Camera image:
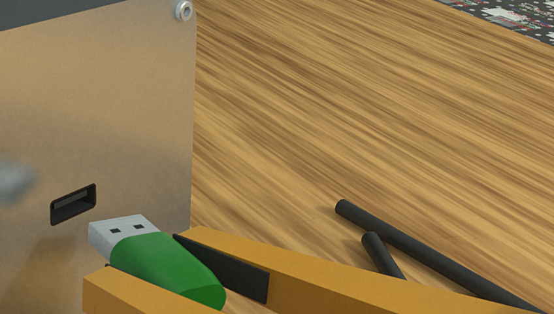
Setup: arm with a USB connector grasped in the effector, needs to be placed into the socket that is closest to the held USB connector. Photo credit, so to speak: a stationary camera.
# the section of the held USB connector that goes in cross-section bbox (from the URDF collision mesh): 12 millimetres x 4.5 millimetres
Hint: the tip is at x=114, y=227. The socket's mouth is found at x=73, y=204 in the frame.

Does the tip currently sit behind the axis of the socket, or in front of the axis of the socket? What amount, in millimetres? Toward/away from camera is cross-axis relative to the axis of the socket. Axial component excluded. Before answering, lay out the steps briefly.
Tip at x=114, y=227, socket at x=73, y=204
Gap along the axis ≈ 13.8 mm
Pushed straight in, it lands at x=67, y=207
Its miss has a component of 4.0 px toward the viewer
Scale that way ≈ 3.06 px/mm
Offset = 4.0 / 3.06 = 1.3 mm
=> 1.3 mm in front
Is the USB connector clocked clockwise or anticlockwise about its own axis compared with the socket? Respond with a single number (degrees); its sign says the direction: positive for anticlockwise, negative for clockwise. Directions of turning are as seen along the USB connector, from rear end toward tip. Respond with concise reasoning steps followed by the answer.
Across its tip, its midline runs from x=87, y=232 to x=140, y=223
Matched to the socket, that would run from x=87, y=233 to x=140, y=221
So it's rolled about 4° clockwise
=> -4
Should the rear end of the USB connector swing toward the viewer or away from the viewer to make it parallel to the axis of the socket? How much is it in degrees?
17 degrees away
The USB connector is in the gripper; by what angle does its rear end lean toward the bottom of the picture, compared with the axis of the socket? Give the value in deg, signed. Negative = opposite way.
11
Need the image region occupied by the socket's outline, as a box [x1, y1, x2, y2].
[51, 184, 94, 224]
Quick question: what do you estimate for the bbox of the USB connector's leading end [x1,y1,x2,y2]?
[87, 213, 140, 241]
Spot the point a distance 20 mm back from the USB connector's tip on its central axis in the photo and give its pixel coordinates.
x=159, y=269
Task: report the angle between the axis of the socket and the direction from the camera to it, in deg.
50
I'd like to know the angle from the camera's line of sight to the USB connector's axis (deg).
36
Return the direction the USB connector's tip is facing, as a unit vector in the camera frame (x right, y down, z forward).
[-0.56, -0.35, 0.75]
